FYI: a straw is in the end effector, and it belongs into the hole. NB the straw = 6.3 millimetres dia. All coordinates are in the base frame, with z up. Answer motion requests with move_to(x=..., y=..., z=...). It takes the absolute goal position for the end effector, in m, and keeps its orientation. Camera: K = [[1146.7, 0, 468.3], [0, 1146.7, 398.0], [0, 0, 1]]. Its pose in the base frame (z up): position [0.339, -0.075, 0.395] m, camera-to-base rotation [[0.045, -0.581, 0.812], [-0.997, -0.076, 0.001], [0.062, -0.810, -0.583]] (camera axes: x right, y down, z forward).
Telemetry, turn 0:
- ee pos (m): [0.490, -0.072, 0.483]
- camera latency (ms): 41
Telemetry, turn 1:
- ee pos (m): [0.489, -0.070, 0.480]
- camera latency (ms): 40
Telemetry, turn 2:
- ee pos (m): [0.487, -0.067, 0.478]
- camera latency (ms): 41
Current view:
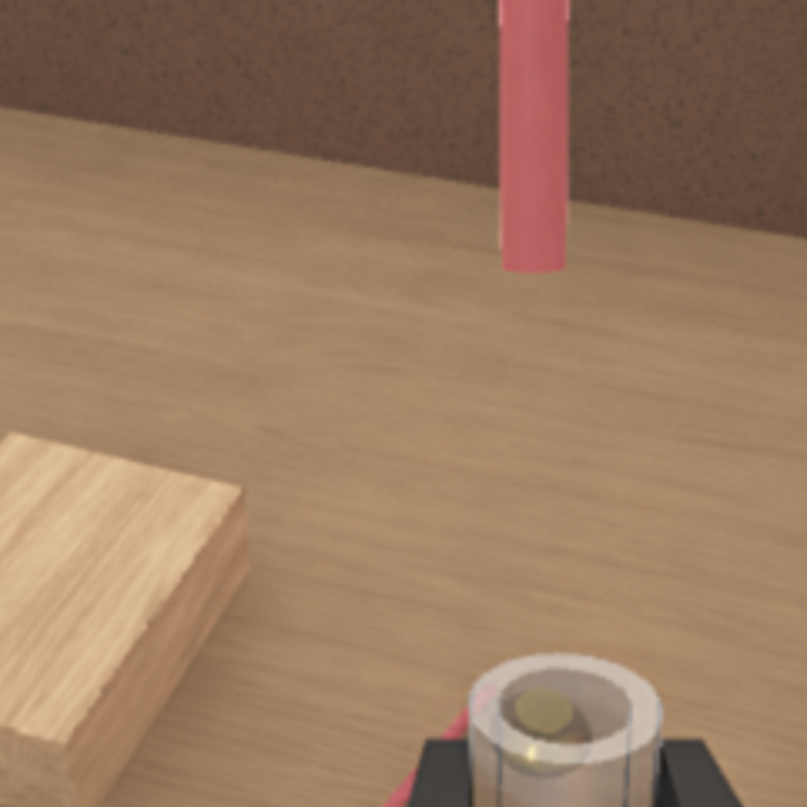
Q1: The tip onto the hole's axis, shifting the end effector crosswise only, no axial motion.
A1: move_to(x=0.488, y=-0.071, z=0.478)
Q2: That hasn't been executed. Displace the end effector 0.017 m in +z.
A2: move_to(x=0.487, y=-0.067, z=0.495)
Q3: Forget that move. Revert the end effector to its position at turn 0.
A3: move_to(x=0.490, y=-0.072, z=0.483)
